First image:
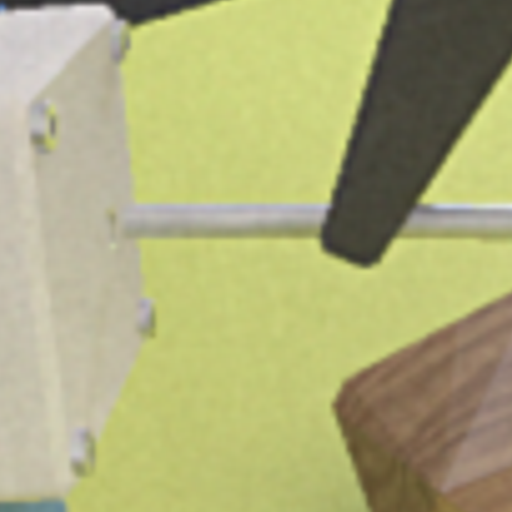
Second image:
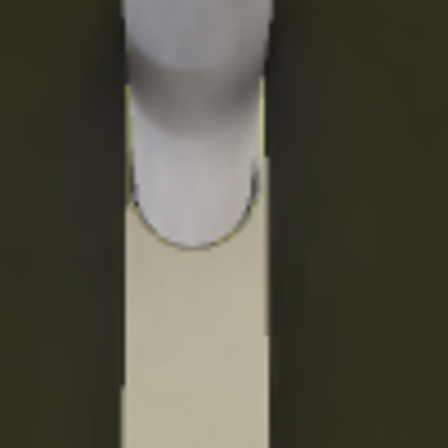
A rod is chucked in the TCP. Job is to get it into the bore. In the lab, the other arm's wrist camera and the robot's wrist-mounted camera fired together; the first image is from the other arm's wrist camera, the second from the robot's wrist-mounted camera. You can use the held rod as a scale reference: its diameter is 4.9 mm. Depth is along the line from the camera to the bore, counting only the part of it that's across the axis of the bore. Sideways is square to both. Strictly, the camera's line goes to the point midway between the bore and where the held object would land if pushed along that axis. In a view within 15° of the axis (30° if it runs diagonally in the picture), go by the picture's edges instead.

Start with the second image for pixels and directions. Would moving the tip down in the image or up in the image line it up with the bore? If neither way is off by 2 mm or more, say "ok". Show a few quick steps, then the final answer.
Tip at [193, 187], bore at [193, 178]
Gap along the axis ≈ 2.0 mm
Pushed straight in, it lands at [193, 192]
Its miss has a component of 14.0 px down in the image
Scale that way ≈ 23.32 px/mm
Offset = 14.0 / 23.32 = 0.6 mm
So: ok
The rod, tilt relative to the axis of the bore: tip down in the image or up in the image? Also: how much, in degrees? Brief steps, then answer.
Tip at [193, 187]
30 mm back along its center line: [195, 64]
If it were straight, that would be at [192, 96]
The difference has a component of 32.6 px up in the image
At about 28.05 px/mm, that's 32.6 / 28.05 = 1.2 mm
Its tail end leans asin(1.2 / 30) = 2° that way, so its tip points down in the image
So: 2° down
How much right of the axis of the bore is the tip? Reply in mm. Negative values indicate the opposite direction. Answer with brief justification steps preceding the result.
Tip at [193, 187], bore at [193, 178]
Gap along the axis ≈ 2.0 mm
Pushed straight in, it lands at [193, 192]
Its miss has a component of 0.3 px left
Scale that way ≈ 23.04 px/mm
Offset = 0.3 / 23.04 = 0.0 mm
So: 0.0
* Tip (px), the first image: [125, 222]
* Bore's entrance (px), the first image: [111, 227]
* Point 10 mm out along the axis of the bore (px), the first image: [182, 223]
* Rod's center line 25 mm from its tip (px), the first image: [304, 220]
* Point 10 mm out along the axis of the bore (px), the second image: [193, 151]
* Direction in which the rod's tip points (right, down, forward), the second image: [0.00, 0.33, 0.94]
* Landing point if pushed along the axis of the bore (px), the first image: [111, 223]
